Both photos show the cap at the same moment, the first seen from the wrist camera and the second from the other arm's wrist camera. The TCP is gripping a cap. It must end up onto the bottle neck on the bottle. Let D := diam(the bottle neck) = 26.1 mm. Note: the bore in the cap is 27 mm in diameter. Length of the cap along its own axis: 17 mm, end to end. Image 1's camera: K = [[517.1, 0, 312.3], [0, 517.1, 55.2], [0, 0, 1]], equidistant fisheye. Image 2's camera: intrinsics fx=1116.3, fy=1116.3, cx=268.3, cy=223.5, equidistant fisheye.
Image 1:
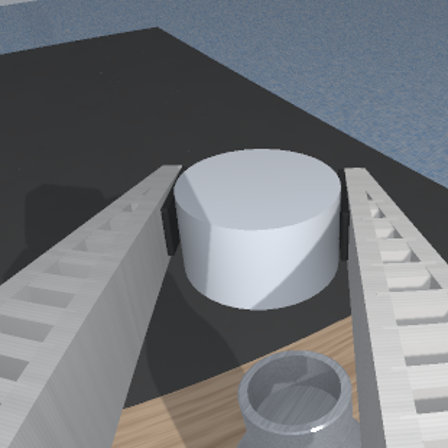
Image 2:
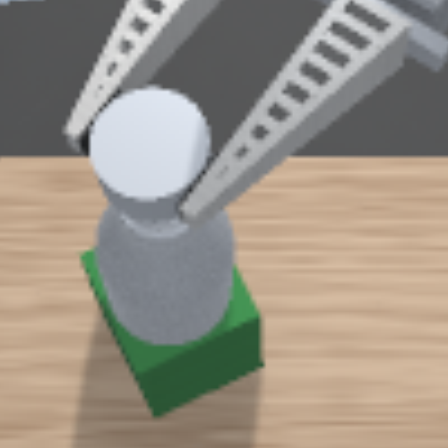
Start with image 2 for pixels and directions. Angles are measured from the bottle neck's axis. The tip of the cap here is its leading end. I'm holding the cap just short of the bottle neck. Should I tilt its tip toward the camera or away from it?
Away from the camera.
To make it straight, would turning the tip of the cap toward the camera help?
No
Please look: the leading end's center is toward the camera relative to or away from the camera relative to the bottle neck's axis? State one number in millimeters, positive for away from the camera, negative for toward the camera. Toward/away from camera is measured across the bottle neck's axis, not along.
-5
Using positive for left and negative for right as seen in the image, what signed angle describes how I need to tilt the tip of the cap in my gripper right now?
3.3°
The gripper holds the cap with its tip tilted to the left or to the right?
The tip is tilted to the right.
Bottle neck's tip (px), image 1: (294, 388)
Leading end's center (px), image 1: (261, 259)
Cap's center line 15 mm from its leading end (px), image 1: (257, 194)
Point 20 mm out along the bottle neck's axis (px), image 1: (285, 331)
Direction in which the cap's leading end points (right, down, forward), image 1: [0.00, 0.97, 0.25]
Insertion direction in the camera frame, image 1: [0.07, 0.96, 0.27]
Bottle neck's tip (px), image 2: (159, 197)
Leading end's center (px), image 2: (155, 169)
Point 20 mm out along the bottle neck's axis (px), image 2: (157, 172)
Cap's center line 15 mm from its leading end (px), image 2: (150, 146)
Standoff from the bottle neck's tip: 36 mm
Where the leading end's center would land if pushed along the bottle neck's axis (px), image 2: (160, 213)
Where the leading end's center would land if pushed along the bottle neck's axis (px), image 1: (280, 376)
